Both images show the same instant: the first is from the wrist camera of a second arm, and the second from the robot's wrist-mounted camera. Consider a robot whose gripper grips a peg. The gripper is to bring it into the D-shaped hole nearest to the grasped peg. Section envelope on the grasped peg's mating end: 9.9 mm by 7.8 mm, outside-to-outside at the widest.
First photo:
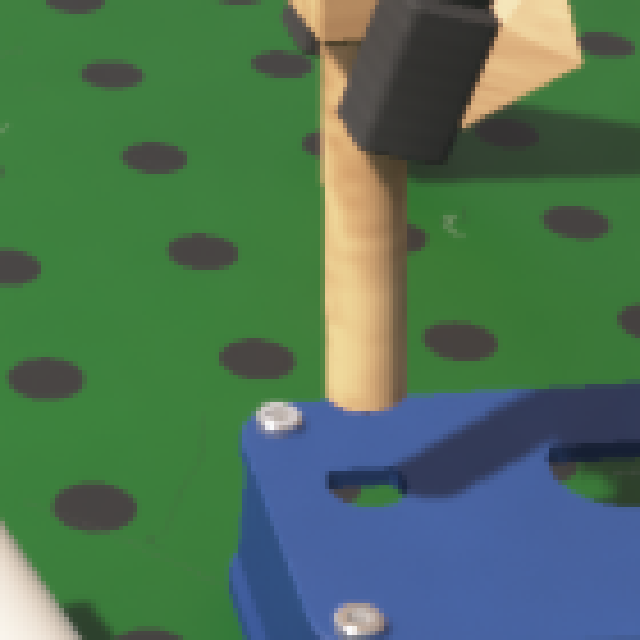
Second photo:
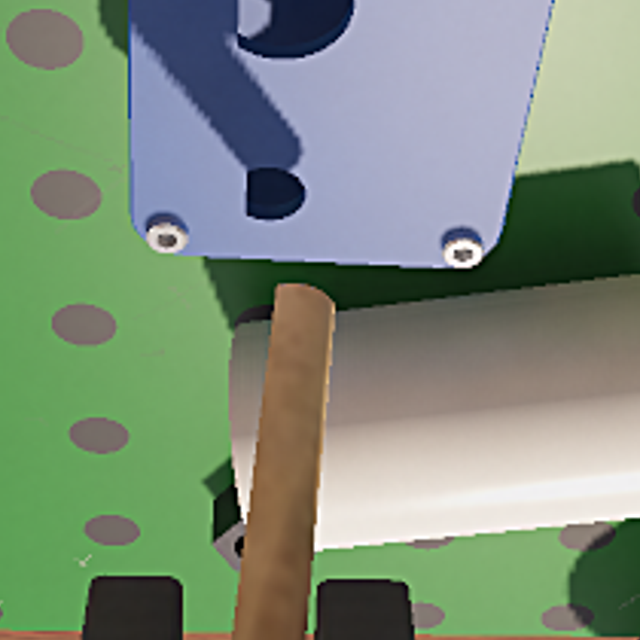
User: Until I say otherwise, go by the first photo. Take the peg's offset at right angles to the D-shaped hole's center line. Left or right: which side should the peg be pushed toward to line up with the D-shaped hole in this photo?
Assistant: right

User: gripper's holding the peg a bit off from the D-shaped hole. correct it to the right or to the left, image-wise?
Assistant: to the right

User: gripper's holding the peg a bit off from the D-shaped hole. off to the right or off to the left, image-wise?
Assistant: to the left

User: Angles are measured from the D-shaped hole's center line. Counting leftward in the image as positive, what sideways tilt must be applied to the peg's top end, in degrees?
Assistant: -6.3°

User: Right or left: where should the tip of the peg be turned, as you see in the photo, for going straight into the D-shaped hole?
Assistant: left

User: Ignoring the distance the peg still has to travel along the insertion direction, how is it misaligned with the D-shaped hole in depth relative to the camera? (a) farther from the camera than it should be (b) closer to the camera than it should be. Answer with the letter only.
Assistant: b

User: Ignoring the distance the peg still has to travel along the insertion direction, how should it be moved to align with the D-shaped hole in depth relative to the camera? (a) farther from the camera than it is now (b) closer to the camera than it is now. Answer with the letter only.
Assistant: a

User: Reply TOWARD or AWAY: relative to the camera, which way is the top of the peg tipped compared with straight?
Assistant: AWAY

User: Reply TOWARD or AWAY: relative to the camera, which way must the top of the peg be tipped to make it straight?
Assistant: TOWARD

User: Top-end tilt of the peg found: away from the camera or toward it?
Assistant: The top end is tilted 3.5° away from the camera.
